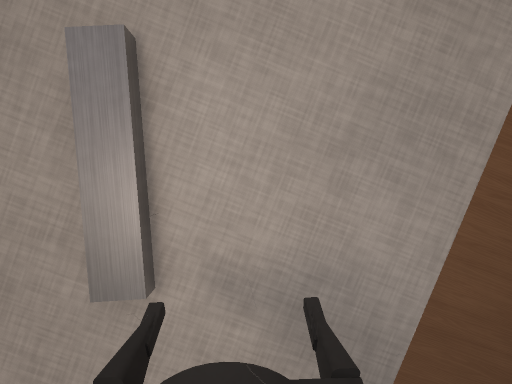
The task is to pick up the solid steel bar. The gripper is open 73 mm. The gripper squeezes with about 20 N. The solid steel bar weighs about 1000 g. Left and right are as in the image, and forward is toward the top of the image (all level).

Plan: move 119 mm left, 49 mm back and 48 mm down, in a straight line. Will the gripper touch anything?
No.

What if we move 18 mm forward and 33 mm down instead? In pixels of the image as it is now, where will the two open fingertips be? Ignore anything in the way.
(180, 255) and (293, 252)
